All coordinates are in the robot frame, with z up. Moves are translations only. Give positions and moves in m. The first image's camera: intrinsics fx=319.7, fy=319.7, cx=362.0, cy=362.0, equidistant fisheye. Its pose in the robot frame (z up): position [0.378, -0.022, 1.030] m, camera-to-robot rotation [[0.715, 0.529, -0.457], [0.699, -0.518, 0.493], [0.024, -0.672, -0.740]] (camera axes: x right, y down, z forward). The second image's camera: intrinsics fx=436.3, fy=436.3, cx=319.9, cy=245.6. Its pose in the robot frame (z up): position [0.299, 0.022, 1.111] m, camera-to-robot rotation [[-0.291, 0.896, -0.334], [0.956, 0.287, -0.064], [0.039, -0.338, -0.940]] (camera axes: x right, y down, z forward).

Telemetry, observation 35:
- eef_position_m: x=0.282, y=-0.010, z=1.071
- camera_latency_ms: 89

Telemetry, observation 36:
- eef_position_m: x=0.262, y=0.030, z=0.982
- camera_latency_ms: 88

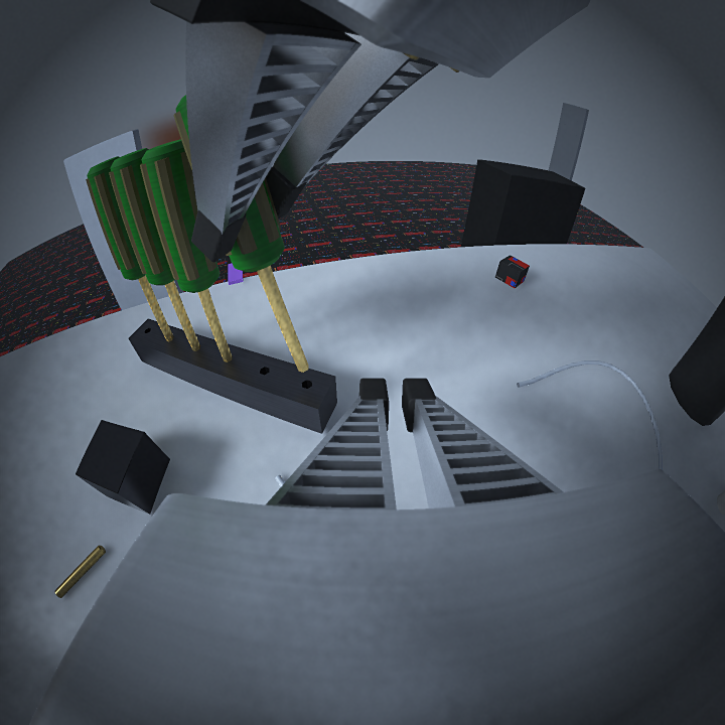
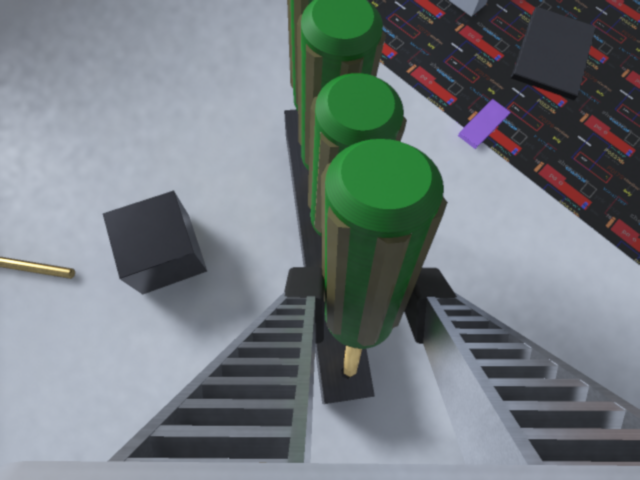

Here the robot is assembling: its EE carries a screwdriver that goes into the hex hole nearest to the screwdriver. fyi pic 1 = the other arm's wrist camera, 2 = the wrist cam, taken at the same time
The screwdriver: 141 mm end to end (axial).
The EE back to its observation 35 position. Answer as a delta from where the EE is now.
x=0.020, y=-0.040, z=0.089
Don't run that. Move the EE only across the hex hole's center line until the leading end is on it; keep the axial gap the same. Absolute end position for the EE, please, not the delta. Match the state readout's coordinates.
x=0.262, y=0.030, z=0.982
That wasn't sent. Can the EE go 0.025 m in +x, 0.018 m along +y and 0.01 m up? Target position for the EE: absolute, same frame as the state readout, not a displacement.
x=0.287, y=0.048, z=0.992
